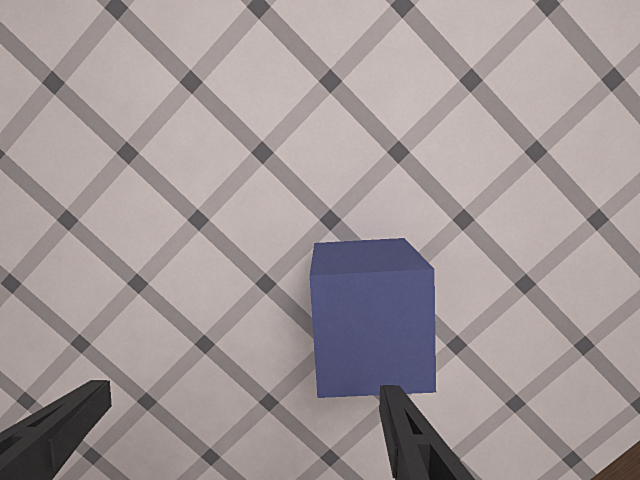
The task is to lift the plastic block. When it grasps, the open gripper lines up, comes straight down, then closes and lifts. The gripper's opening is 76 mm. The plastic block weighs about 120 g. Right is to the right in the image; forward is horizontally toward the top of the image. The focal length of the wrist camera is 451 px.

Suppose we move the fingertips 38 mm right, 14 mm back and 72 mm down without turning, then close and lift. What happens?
It's held firmly, and lifts cleanly.
